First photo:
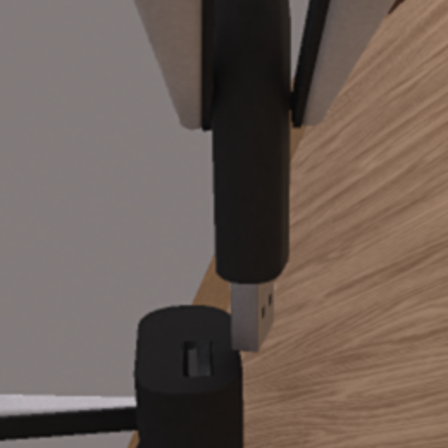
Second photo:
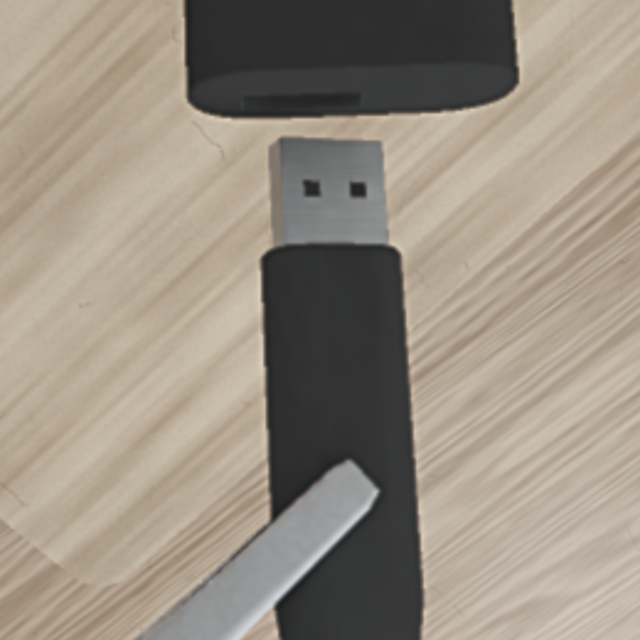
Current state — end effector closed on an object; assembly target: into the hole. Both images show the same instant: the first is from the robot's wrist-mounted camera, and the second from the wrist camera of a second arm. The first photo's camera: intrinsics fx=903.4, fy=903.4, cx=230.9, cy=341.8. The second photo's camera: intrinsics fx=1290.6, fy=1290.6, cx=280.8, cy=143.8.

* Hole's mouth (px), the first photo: (198, 357)
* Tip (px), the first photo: (253, 336)
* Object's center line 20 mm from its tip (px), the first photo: (252, 219)
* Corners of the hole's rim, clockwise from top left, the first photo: (181, 341), (212, 340), (215, 375), (182, 376)
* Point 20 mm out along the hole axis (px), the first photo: (193, 240)
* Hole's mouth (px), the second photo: (302, 101)
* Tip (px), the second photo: (325, 142)
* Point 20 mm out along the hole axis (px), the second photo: (311, 294)
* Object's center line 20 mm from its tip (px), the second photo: (334, 325)
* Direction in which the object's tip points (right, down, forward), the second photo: [-0.04, -0.97, 0.25]
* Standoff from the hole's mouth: 2.2 mm
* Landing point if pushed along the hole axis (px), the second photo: (324, 123)
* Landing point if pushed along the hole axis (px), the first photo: (253, 348)
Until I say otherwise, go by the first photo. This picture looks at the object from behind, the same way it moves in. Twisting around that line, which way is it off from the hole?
Clockwise.
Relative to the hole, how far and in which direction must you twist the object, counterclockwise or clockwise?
Twist it 18° counterclockwise.
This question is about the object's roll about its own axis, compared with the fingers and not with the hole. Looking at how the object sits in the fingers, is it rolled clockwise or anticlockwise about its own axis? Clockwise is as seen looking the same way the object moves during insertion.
Clockwise
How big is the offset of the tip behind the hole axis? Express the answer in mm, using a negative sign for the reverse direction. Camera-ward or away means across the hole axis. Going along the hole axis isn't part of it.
3.0
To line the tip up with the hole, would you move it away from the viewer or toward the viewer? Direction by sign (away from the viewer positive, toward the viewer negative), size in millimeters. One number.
-3.0
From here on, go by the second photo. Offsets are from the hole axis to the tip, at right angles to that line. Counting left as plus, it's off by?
-2.2 mm
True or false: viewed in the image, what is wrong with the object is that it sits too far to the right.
True
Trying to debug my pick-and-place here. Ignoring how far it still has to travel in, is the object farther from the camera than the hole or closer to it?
Farther
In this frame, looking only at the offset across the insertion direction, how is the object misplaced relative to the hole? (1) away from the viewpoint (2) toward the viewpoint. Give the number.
1
